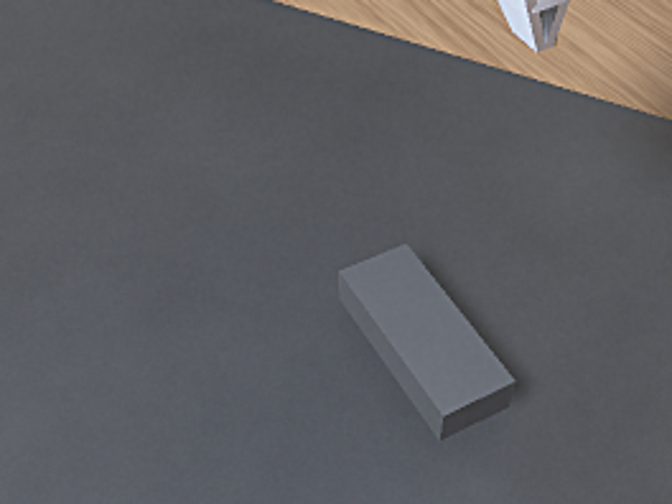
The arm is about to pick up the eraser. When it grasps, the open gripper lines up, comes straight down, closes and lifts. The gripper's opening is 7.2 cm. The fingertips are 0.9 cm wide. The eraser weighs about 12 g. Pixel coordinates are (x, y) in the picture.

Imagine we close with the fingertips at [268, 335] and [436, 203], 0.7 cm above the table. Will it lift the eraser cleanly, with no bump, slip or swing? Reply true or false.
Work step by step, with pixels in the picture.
Way in: clear.
The fingers overlap it by 0.5 cm from their tips.
They meet a corner or a slope.
That's too steep for friction to hold.
Answer: false
